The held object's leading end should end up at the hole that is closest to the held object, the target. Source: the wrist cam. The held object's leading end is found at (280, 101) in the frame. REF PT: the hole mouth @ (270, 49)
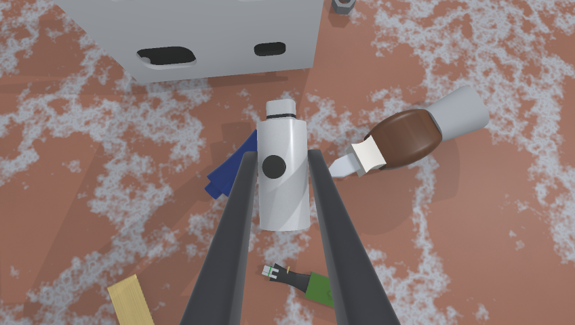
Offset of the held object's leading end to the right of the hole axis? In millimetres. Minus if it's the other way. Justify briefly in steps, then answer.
Tip at (280, 101), hole at (270, 49)
Gap along the axis ≈ 25.0 mm
Pushed straight in, it lands at (276, 56)
Its miss has a component of 5.3 px to the right
Scale that way ≈ 2.0 px/mm
Offset = 5.3 / 2.0 = 2.6 mm
Answer: 2.6
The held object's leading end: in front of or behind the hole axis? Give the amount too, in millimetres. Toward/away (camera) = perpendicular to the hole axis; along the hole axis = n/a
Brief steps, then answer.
Tip at (280, 101), hole at (270, 49)
Gap along the axis ≈ 25.0 mm
Pushed straight in, it lands at (276, 56)
Its miss has a component of 7.3 px away from the viewer
Scale that way ≈ 1.13 px/mm
Offset = 7.3 / 1.13 = 6.5 mm
Answer: Behind, 6.5 mm
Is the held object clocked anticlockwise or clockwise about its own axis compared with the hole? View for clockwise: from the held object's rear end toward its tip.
Anticlockwise
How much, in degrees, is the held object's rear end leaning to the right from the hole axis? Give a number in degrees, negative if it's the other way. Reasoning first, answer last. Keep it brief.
Tip at (280, 101)
50 mm back along its center line: (284, 203)
If it were straight, that would be at (291, 203)
The difference has a component of 7.1 px to the left
At about 2.11 px/mm, that's 7.1 / 2.11 = 3.4 mm
Its rear end leans asin(3.4 / 50) = 4° that way, so its tip points to the right
Answer: -4
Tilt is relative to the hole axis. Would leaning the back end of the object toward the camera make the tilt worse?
No
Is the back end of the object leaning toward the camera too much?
No
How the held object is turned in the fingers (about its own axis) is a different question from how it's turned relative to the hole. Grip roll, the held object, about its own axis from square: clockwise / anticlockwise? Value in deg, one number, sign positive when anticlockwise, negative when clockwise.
20
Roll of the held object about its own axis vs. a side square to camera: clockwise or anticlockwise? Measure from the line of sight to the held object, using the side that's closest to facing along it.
Anticlockwise
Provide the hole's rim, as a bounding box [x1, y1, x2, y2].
[253, 42, 285, 56]
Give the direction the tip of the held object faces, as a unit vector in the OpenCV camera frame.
[-0.03, -1.00, 0.03]
